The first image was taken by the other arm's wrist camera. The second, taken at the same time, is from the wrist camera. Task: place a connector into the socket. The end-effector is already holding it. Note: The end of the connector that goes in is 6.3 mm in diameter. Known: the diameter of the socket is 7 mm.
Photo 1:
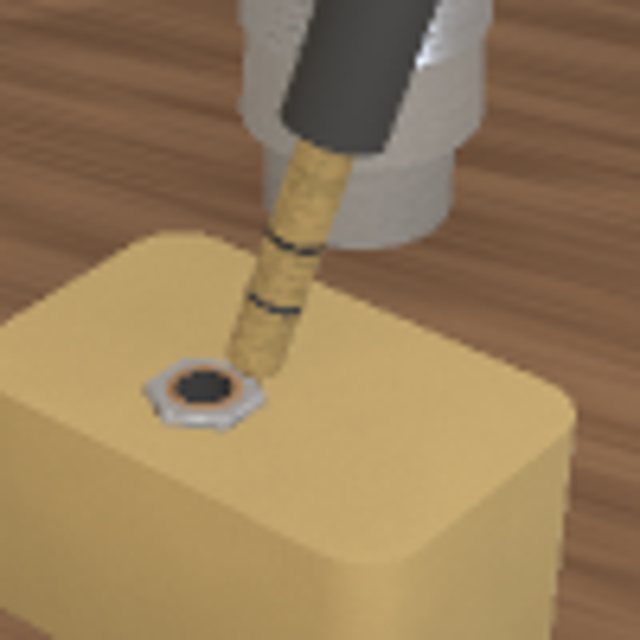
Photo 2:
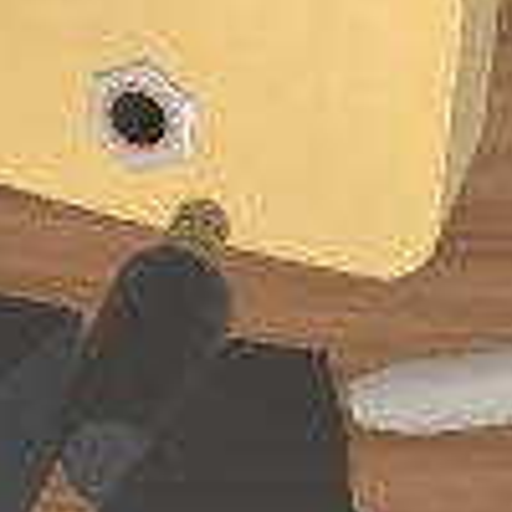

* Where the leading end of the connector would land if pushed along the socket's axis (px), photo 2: (229, 185)
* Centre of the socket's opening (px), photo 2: (138, 119)
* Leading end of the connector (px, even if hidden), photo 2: (202, 223)
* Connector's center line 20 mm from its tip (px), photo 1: (304, 211)
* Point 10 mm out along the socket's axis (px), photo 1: (204, 314)
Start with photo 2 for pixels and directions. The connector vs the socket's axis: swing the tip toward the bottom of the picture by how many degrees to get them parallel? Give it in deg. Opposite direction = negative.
-10
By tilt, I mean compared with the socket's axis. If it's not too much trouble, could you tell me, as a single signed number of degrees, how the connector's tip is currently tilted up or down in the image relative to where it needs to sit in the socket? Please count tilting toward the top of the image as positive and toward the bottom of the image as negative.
-10°
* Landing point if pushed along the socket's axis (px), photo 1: (250, 447)
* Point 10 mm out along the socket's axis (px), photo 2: (109, 150)
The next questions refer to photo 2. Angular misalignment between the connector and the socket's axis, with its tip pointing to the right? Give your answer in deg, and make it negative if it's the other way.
-12
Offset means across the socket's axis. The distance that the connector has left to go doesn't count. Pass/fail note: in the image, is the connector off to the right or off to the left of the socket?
Off to the right
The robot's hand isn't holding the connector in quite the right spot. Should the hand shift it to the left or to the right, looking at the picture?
It should shift it to the left.
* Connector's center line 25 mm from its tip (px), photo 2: (177, 288)
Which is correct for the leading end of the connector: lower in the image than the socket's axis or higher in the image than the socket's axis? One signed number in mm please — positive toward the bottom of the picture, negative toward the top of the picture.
+7.5
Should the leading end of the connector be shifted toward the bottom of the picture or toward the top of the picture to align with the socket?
Up
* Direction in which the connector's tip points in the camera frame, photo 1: [-0.24, 0.77, 0.59]
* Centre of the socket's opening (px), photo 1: (204, 387)
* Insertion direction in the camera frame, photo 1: [0.03, 0.78, 0.63]
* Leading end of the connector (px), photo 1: (251, 367)
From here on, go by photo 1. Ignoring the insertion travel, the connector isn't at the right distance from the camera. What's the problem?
It's too close to the camera.
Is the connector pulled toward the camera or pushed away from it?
pulled
